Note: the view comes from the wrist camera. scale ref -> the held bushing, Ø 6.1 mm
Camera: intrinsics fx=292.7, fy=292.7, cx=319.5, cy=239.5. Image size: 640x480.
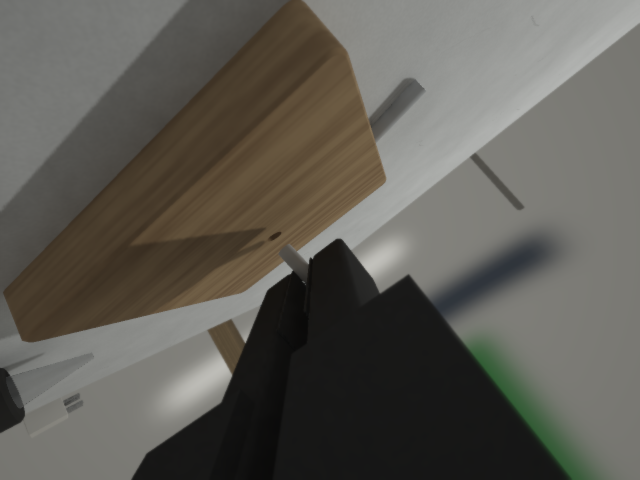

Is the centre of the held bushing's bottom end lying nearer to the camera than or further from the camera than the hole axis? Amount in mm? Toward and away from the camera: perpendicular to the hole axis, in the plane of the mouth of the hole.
1 mm further

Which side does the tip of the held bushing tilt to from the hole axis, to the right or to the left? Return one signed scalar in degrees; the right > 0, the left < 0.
-9

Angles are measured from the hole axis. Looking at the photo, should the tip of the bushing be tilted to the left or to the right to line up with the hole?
To the right.

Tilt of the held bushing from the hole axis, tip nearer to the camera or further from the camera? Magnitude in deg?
3° further
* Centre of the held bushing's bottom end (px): (284, 249)
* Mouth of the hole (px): (274, 236)
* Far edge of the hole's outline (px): (275, 238)
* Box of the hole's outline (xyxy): [267, 231, 281, 241]
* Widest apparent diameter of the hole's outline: 17 px
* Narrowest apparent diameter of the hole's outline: 5 px
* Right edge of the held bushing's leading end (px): (290, 244)
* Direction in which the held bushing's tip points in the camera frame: [-0.68, -0.69, 0.23]

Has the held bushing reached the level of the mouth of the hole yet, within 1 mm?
No
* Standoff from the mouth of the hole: 6 mm
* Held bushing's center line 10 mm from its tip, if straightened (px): (298, 270)
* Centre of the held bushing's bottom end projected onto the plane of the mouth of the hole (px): (275, 236)
